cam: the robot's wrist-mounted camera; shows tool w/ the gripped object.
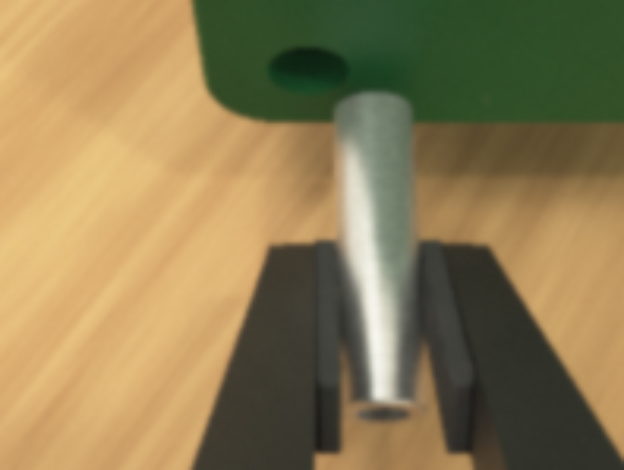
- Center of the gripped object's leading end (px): [373, 112]
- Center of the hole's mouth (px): [308, 71]
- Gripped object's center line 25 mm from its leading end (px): [382, 398]
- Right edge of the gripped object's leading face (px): [412, 112]
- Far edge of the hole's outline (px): [309, 94]
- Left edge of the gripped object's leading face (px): [334, 113]
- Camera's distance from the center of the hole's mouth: 9.2 cm
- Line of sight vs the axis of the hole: 55°
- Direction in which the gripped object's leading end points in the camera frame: [0.00, -0.86, 0.52]
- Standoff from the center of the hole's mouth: 2 mm
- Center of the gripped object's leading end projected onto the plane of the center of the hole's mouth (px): [372, 94]
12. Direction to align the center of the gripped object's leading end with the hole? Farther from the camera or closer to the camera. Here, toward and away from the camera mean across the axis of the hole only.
Closer
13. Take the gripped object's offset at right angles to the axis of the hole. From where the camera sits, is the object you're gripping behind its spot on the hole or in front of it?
Behind
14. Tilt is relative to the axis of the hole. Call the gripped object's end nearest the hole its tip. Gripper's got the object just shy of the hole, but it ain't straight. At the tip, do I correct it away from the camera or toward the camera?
Away
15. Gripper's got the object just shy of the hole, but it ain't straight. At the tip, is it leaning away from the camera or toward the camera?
Toward
